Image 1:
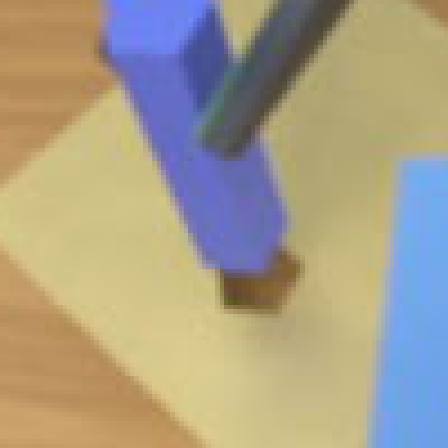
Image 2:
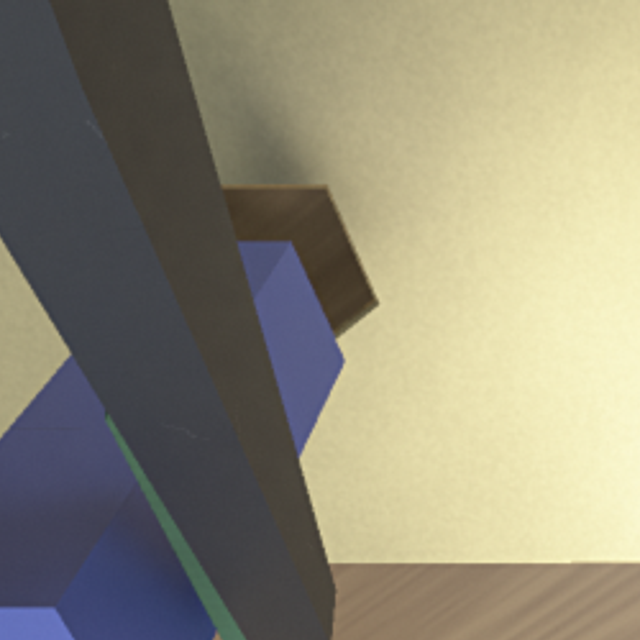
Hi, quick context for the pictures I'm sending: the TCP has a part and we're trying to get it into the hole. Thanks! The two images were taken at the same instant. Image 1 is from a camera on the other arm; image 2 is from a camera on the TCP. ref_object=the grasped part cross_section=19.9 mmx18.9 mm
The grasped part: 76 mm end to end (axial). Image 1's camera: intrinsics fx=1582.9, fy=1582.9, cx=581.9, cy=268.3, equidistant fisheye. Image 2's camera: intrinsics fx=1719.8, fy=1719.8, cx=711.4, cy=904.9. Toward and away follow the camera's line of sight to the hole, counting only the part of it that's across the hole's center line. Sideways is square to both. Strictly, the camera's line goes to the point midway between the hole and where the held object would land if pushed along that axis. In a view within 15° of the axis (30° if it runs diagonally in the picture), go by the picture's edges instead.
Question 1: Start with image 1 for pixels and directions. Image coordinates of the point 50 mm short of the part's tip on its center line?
(186, 97)

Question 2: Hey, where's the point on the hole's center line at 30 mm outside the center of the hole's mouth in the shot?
(229, 204)

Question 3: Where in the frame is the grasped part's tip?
(240, 234)

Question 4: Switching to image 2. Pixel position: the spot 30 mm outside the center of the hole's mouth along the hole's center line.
(215, 371)

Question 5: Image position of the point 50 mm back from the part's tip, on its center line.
(101, 549)

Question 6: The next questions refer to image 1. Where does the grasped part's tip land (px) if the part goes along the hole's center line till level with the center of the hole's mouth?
(256, 275)

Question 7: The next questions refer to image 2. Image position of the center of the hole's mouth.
(278, 272)

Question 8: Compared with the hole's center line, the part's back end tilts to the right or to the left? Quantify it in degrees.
0 degrees

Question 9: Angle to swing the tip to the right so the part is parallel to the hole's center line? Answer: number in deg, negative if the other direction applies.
0

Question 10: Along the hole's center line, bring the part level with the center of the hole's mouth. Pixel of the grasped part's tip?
(277, 273)

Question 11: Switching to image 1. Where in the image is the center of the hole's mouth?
(257, 274)

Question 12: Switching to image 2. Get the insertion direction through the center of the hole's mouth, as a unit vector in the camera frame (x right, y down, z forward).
[0.00, -0.60, 0.80]

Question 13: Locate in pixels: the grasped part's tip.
(242, 329)
